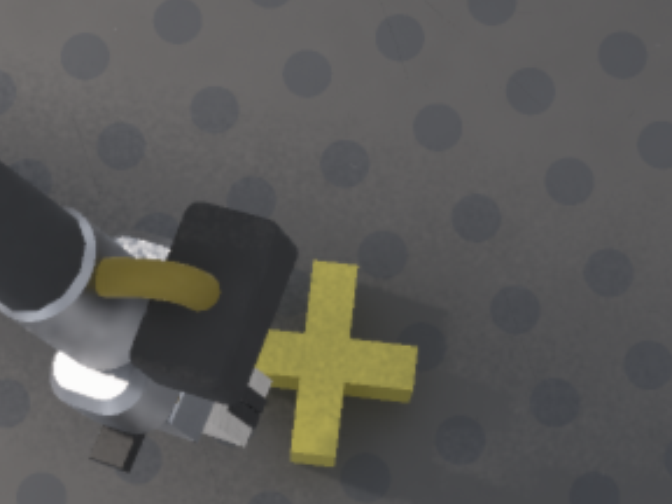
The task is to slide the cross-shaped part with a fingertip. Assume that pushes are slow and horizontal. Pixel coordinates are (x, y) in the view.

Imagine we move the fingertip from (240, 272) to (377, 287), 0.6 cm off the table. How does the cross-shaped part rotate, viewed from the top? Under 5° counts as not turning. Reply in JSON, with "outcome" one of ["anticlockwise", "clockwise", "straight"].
{"outcome": "clockwise"}

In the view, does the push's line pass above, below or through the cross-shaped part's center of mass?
Above it

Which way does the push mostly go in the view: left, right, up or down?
right
